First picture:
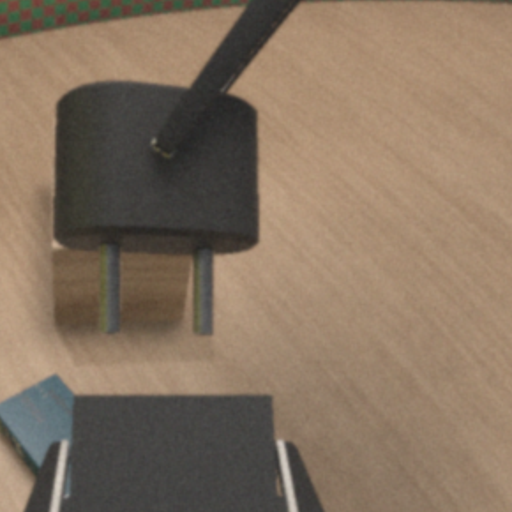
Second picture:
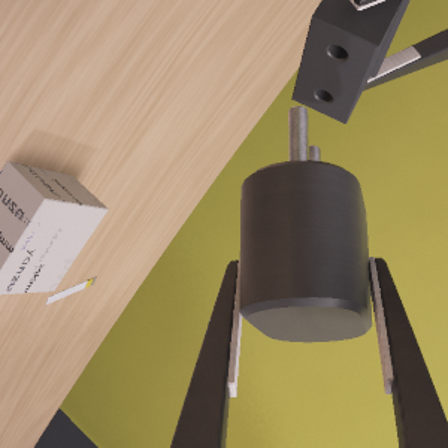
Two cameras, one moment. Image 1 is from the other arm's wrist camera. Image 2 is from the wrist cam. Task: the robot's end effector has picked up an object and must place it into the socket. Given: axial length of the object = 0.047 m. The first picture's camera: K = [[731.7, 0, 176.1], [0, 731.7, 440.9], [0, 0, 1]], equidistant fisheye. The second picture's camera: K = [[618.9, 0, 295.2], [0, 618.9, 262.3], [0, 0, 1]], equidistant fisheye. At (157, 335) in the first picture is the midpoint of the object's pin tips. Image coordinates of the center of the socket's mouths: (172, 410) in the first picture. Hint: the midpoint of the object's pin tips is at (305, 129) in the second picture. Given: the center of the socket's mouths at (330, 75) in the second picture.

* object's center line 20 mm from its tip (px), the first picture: (157, 233)
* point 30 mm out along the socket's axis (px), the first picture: (171, 273)
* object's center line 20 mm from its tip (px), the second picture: (307, 208)
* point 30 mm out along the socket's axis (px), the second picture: (277, 172)
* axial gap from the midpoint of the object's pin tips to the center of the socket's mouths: 15 mm
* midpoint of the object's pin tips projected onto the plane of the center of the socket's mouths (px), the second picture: (330, 83)
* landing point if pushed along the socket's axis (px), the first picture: (157, 409)

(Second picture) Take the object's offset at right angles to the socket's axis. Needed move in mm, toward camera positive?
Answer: 3 mm

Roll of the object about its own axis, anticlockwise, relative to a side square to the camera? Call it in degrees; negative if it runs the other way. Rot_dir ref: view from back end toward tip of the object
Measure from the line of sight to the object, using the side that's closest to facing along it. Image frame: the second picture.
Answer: 9

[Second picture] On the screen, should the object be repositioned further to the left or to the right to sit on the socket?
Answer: It should be repositioned further to the left.

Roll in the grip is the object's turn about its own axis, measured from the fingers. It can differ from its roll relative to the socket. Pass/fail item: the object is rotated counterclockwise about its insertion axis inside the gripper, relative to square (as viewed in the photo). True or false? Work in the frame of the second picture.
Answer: True

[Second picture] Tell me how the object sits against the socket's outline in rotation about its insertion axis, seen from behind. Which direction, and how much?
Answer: Counterclockwise, 18 degrees

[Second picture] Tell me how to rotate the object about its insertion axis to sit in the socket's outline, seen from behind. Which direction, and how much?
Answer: Clockwise, 18 degrees

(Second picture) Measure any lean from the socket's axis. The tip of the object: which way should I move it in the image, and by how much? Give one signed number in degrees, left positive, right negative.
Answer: -25°

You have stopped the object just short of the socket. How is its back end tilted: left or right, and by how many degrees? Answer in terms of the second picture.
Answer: Right, 25°
